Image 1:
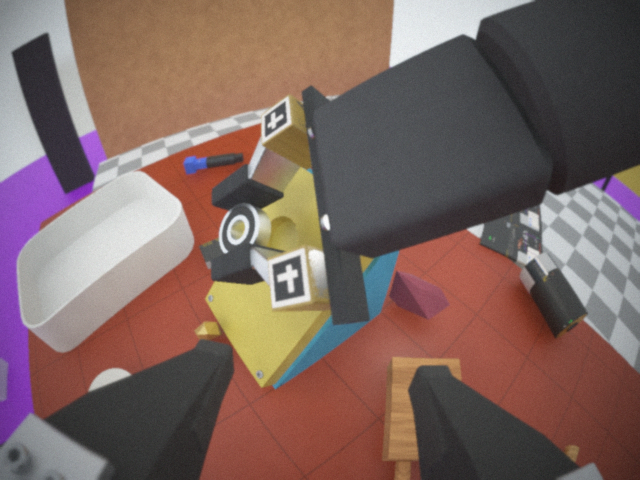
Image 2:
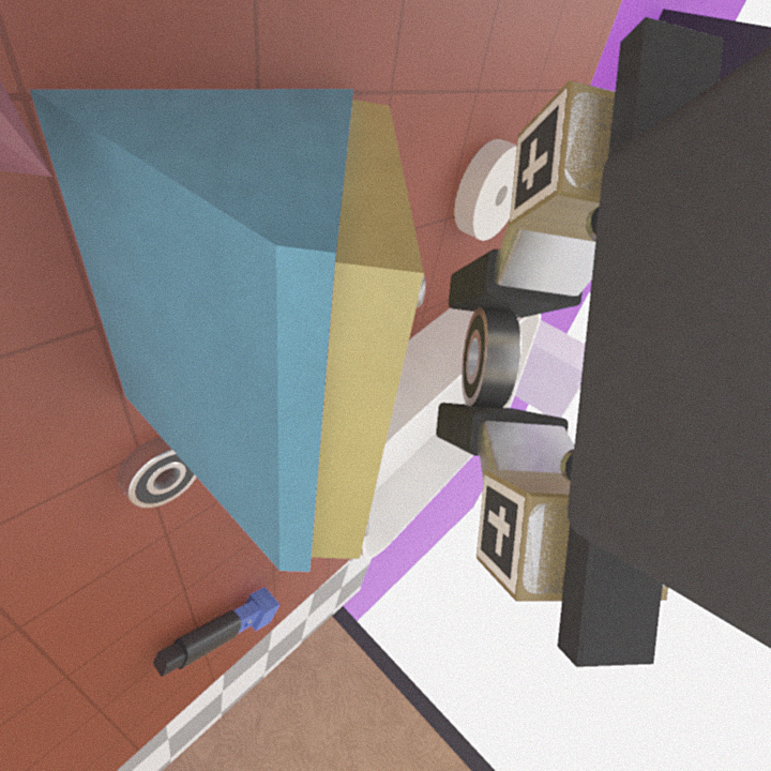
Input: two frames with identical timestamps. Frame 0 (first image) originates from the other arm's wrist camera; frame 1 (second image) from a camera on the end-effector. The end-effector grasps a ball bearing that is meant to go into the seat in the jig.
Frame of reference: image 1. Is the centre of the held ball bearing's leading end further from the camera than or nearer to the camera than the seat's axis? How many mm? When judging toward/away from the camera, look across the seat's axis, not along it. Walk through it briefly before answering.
Image 1: leading end at (249, 233), seat at (278, 240)
Image 2: leading end at (473, 356), seat at (373, 361)
Let g be the gap along the axis, d the offset away from image 1's camera, and s the offset downward in image 1
s ≈ 1.2 mm
In image 1 it looks 13.5 mm out along the axis: 0.69 g + 0.72 d = 13.5
In image 2 it looks 25.4 mm out along the axis: 1.0 g - 0.08 d - 0.05 s = 25.4
Solving: g = 25.0 mm, d = -5.2 mm
So: 5.2 mm nearer
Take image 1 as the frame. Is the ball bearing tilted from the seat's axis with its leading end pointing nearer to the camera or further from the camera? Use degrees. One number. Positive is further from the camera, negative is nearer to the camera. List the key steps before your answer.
If it were straight, the ball bearing would be seen about 50° from end-on
It's seen about 46° from end-on
Its rear end leans 50 - 46 = 4° nearer to the camera, so its leading end points further from the camera
So: 4
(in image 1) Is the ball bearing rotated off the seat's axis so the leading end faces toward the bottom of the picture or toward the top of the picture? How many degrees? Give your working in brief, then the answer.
Leading end at (249, 233)
10 mm back along its center line: (234, 228)
If it were straight, that would be at (233, 229)
The difference has a component of 0.7 px toward the top of the picture
At about 2.29 px/mm, that's 0.7 / 2.29 = 0.3 mm
Its rear end leans asin(0.3 / 10) = 2° that way, so its leading end points toward the bottom of the picture
So: 2° down
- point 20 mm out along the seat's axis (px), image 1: (251, 231)
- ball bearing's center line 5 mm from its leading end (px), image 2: (492, 358)
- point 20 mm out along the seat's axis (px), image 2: (448, 369)
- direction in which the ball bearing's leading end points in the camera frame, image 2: [-0.99, -0.09, -0.06]
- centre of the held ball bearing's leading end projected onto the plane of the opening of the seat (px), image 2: (375, 347)
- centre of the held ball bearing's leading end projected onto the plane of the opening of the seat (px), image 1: (284, 244)
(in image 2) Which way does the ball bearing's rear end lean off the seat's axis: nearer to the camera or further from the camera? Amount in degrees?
4° nearer
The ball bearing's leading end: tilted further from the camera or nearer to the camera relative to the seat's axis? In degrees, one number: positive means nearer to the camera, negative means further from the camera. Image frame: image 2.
-4
